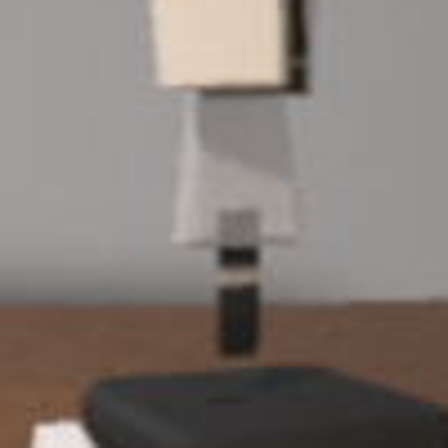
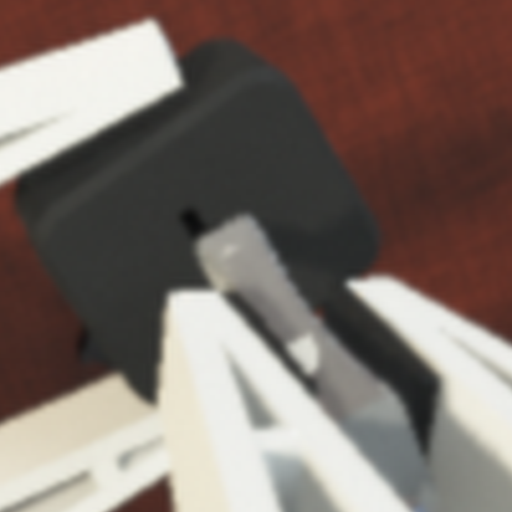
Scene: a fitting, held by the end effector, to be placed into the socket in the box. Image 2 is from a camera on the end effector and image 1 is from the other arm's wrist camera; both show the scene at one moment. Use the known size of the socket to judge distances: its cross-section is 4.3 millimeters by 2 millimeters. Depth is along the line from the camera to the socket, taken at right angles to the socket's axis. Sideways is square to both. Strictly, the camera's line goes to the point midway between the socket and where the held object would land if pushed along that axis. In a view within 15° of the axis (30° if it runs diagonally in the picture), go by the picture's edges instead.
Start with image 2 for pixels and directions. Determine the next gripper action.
Tilt the fitting's back end 2 deg right, pivoting on its tip. Turn it 7 deg counterclockwise, as seen from its back end. Shift the fitting 1 mm left. Then push it straight in.

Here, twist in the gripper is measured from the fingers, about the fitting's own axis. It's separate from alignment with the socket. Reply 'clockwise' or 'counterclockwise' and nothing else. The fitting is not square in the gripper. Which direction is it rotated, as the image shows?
counterclockwise

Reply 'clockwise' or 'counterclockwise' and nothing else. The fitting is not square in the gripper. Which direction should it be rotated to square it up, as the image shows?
clockwise

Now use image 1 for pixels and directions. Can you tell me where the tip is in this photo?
(237, 356)

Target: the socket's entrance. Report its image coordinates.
(231, 400)

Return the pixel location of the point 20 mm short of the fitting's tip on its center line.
(236, 142)

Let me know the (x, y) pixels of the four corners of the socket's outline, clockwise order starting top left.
(206, 399), (248, 396), (256, 400), (215, 403)

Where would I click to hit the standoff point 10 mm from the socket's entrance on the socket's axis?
(234, 293)

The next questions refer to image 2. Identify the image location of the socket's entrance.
(195, 225)

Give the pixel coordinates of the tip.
(218, 239)

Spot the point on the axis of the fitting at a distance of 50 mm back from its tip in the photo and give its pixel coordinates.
(380, 468)

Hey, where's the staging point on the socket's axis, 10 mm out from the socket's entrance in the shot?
(221, 258)

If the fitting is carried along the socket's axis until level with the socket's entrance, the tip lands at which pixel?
(207, 226)

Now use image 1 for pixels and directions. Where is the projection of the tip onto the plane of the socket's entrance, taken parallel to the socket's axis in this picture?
(236, 397)
